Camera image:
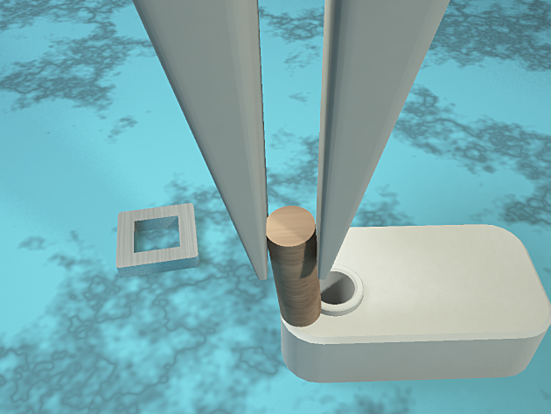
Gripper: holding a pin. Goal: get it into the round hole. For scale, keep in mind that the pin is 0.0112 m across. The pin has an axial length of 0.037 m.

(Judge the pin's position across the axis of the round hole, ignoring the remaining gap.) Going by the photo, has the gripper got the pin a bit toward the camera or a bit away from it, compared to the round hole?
A bit toward the camera, 9.1 mm.

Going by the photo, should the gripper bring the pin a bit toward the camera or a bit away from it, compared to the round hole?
A bit away from the camera, 9.1 mm.

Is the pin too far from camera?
No

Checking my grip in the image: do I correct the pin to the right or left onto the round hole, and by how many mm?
Right, 8.8 mm

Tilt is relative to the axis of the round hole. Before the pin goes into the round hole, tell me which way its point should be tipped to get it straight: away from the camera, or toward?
Toward

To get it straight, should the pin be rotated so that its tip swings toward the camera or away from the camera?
Toward the camera

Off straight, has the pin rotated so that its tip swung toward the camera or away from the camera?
Away from the camera

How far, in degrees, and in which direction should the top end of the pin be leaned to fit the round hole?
4° to the right

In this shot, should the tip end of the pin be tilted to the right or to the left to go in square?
It should be tilted to the left.

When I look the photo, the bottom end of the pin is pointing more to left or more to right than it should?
right
